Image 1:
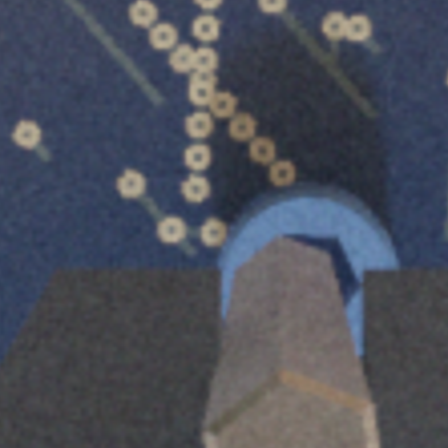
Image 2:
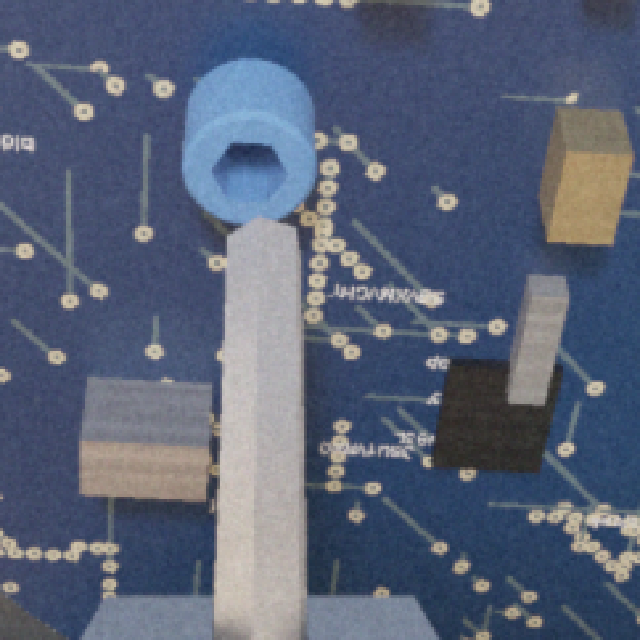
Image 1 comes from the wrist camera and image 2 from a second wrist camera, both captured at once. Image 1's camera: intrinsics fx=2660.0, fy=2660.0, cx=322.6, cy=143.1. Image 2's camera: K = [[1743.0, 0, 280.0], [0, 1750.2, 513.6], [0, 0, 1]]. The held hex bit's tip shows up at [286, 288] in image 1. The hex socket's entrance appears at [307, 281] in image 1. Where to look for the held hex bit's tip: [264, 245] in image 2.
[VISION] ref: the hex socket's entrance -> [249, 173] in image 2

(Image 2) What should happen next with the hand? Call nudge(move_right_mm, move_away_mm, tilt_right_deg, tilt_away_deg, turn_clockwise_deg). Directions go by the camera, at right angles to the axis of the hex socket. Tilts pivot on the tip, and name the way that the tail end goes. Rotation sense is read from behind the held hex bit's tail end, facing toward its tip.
nudge(-1.1, -0.4, 0, -1, -17)
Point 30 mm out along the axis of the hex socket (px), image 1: [315, 360]
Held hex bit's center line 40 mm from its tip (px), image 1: [291, 397]
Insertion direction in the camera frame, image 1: [-0.02, -0.05, 1.00]
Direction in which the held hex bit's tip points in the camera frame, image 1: [-0.02, -0.03, 1.00]
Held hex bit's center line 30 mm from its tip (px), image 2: [261, 594]
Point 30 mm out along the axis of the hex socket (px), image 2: [243, 479]
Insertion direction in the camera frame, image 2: [0.00, -0.69, 0.72]
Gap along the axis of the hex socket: 7.6 mm
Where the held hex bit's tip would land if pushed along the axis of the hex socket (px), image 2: [265, 178]
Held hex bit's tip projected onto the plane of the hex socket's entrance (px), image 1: [286, 272]
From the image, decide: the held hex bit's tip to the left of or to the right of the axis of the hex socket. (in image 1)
Left
